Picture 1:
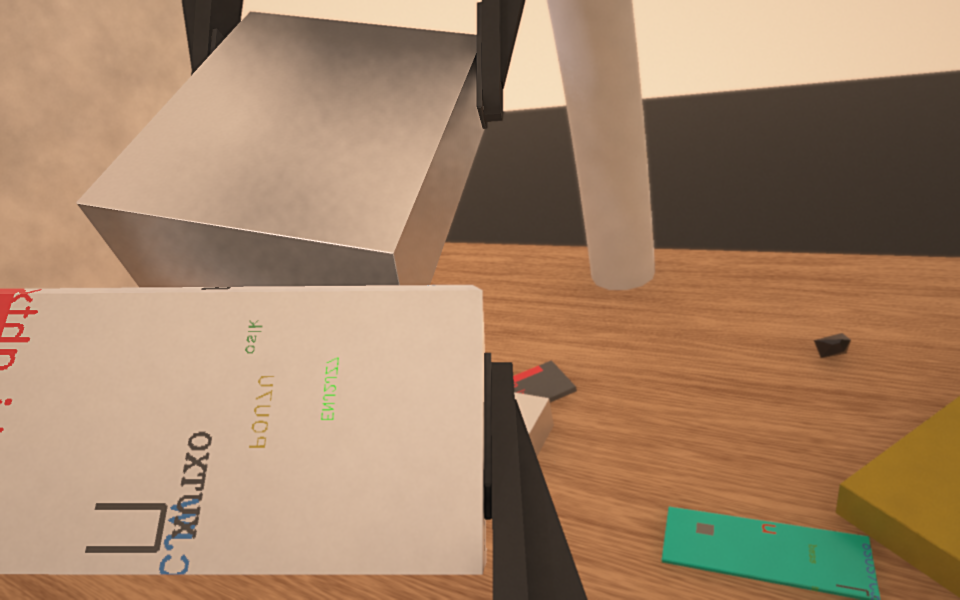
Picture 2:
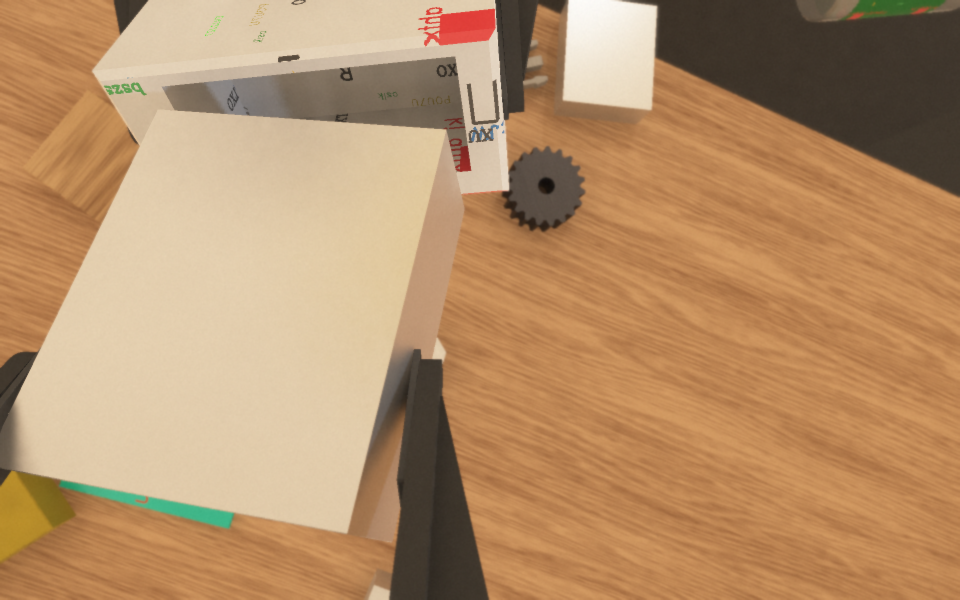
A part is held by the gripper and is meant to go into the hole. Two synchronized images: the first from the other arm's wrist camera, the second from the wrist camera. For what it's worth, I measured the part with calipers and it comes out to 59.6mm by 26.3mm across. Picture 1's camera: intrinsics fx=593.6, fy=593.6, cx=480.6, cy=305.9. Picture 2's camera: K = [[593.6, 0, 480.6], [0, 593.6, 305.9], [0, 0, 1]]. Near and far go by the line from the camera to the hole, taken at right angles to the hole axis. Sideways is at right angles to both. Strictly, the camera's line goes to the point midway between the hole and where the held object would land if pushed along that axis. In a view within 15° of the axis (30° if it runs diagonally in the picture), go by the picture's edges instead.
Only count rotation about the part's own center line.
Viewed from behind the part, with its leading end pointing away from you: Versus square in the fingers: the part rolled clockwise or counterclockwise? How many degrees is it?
6.7 degrees counterclockwise
